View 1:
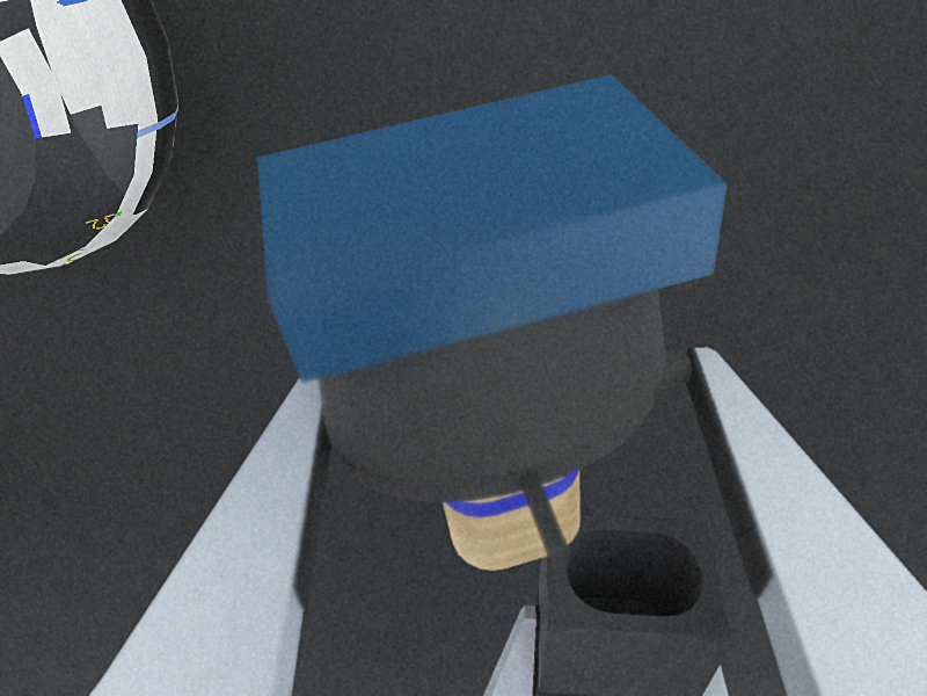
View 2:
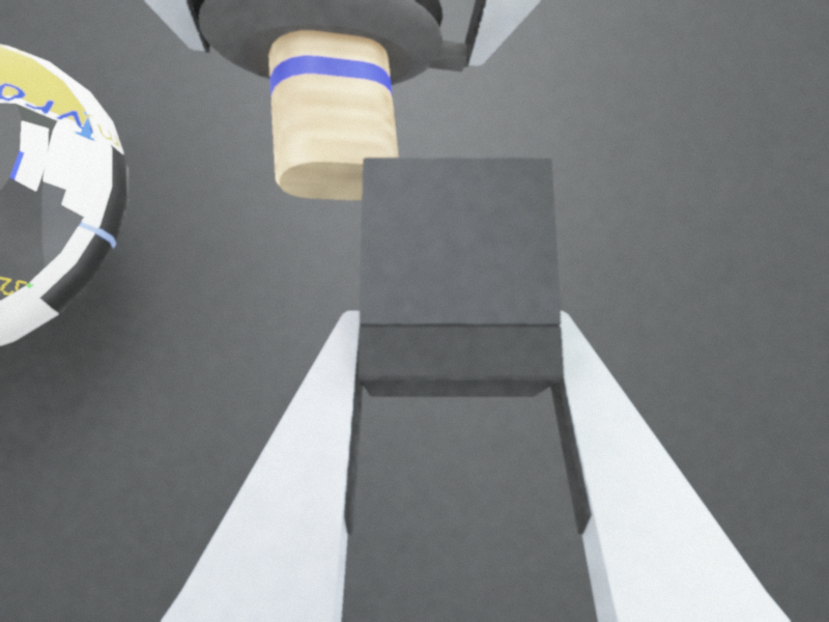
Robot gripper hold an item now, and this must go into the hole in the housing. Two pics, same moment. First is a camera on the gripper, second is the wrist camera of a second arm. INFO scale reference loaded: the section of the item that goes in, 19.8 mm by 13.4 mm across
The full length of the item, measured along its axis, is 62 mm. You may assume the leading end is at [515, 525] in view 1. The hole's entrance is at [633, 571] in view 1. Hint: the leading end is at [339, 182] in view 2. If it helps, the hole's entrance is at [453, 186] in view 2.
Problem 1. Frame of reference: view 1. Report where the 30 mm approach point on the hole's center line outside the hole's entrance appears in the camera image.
[669, 448]
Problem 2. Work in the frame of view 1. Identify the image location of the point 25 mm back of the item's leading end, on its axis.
[501, 420]
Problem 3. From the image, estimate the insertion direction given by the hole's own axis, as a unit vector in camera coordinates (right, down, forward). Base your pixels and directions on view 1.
[0.02, 0.72, 0.70]
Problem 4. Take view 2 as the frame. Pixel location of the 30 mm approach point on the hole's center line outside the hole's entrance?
[450, 17]
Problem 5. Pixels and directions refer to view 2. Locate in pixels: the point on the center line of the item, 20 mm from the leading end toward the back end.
[330, 73]
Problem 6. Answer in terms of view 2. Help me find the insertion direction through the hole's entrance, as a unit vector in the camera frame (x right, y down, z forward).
[0.00, 0.97, -0.25]
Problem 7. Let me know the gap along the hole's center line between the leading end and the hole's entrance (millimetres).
3
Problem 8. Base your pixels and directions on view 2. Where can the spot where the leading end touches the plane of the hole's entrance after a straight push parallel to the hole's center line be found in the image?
[338, 200]
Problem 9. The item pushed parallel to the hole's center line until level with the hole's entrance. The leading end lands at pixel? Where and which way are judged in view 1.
[514, 536]
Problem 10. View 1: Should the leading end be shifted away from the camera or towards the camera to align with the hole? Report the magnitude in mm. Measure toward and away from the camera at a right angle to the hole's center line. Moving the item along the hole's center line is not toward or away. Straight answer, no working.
1 mm towards
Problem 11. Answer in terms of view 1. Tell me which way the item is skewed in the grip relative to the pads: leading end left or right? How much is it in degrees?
6° right
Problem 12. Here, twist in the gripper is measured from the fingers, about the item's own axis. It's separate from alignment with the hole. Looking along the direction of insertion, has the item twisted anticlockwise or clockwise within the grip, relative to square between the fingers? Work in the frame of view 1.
anticlockwise
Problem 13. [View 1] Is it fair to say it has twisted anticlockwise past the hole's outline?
Yes
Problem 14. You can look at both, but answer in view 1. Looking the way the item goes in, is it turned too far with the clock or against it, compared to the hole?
Against it
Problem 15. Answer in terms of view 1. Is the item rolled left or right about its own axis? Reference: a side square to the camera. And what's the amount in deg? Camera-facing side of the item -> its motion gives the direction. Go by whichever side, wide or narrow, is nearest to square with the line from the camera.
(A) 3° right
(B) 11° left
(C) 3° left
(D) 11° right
D
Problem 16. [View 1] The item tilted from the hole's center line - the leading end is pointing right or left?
Right
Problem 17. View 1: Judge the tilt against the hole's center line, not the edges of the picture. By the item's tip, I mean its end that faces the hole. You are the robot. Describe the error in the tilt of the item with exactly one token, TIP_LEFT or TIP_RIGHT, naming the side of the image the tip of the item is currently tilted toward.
TIP_RIGHT
